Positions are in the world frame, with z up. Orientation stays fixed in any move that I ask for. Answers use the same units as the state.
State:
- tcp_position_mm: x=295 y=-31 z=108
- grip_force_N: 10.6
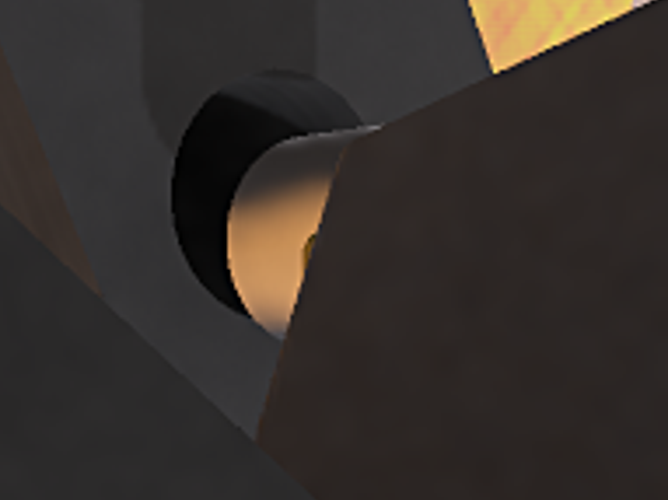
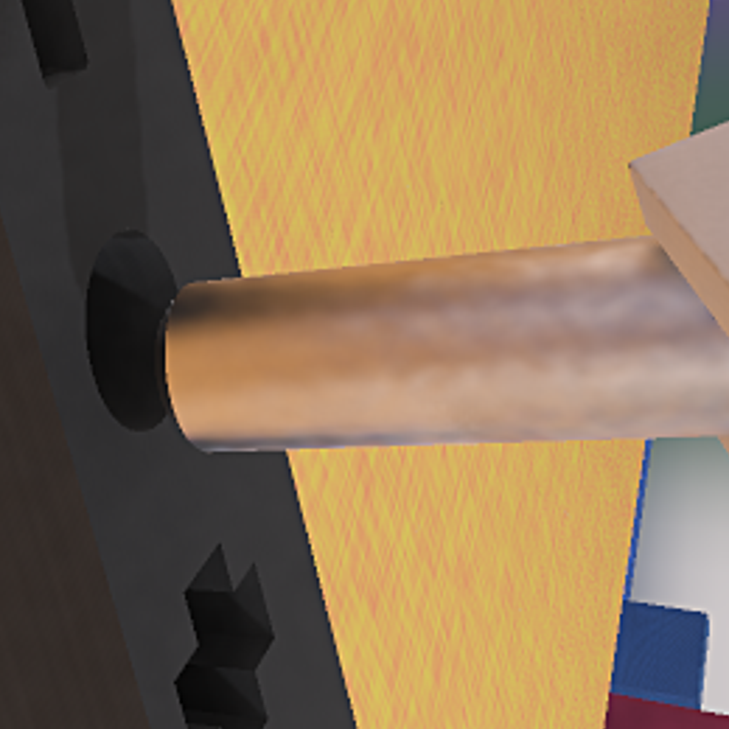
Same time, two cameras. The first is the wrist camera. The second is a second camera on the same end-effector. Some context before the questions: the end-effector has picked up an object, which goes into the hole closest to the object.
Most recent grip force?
10.6 N
